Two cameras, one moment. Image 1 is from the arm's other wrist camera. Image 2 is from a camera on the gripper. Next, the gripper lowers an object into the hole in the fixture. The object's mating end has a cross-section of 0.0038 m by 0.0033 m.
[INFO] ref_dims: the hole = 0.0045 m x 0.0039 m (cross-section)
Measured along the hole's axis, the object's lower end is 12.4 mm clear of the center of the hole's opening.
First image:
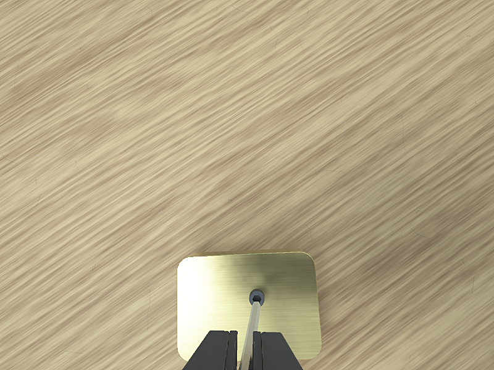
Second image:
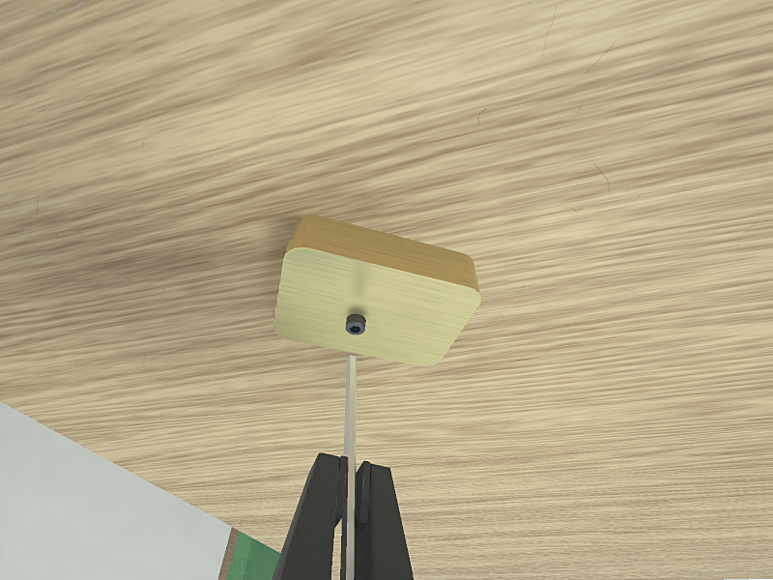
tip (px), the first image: (256, 305)
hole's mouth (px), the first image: (256, 299)
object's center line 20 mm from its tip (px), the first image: (252, 327)
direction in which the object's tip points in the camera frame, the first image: [0.11, 0.08, 0.99]
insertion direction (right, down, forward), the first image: [0.06, 0.16, 0.99]
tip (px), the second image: (351, 358)
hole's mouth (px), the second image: (355, 329)
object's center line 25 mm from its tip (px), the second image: (350, 421)
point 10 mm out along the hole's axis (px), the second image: (353, 350)
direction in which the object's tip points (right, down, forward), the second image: [-0.05, -0.66, 0.75]
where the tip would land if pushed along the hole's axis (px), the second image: (354, 331)
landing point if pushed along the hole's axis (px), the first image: (256, 297)

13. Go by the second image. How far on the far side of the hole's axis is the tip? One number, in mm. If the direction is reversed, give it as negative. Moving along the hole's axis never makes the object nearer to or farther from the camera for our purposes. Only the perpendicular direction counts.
+1.1

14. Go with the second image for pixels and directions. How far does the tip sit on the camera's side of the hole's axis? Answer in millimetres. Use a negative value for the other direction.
-1.1

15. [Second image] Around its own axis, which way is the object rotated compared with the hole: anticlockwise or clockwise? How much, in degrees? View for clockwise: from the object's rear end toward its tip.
Can't tell exactly from this view: somewhere between 19° clockwise and 10° anticlockwise. A closer look or another angle would help.

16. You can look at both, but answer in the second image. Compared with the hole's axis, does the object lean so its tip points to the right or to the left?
left

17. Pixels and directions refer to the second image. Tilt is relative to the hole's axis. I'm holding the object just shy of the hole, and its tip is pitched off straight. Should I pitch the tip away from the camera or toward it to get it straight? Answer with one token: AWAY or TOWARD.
TOWARD

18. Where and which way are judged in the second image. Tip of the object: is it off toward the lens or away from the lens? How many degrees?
Away from the lens, 4°

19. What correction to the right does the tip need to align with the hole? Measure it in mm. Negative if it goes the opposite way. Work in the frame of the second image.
+0.3
